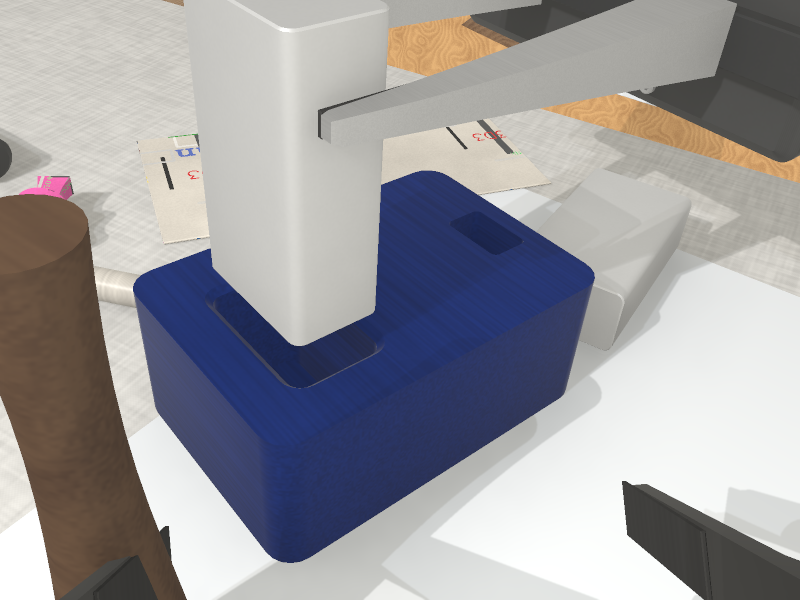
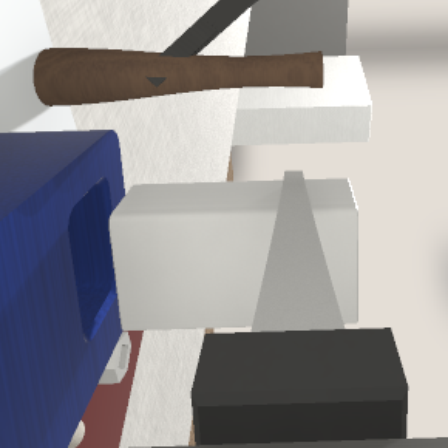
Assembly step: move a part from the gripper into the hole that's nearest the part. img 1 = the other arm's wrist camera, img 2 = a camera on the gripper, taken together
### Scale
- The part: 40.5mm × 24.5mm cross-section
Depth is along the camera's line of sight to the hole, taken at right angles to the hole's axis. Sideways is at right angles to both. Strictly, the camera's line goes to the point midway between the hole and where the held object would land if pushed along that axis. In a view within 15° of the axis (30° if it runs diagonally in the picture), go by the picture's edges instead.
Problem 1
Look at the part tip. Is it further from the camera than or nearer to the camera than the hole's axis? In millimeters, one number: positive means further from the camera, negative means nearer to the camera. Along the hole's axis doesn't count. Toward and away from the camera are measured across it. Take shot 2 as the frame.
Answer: 0.0
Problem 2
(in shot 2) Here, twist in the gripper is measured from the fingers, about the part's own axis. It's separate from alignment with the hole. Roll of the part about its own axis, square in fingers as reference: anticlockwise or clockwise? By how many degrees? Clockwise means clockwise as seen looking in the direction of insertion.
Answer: 0°
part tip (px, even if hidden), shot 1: (291, 287)
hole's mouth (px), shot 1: (293, 318)
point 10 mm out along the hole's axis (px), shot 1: (291, 288)
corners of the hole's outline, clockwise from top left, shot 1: (207, 295), (290, 261), (383, 343), (296, 387)
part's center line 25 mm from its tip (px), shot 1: (289, 202)
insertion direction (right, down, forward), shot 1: [-0.06, 0.78, 0.63]
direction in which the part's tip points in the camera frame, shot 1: [-0.06, 0.78, 0.63]
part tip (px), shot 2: (128, 254)
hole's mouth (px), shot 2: (97, 255)
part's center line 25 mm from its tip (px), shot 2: (204, 252)
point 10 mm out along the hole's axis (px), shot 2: (127, 254)
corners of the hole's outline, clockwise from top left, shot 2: (105, 178), (118, 285), (87, 341), (69, 217)
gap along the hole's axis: 10.3 mm
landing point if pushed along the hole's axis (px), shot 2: (97, 255)
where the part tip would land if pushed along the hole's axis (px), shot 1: (293, 318)
